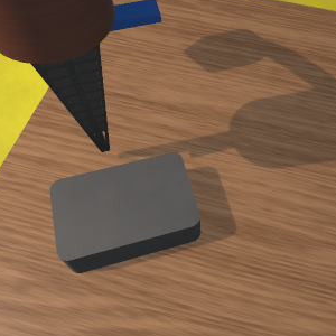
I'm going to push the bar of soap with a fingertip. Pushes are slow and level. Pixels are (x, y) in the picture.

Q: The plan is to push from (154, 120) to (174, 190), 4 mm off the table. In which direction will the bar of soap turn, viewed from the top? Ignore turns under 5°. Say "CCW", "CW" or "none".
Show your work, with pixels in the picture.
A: In the picture, it goes mostly down.
The center of mass is at (127, 210). Projected to the push's height, it's at (129, 216).
The push's line passes right of the center of mass.
Pushing down, right of the center of mass, turns it clockwise.
Answer: CW
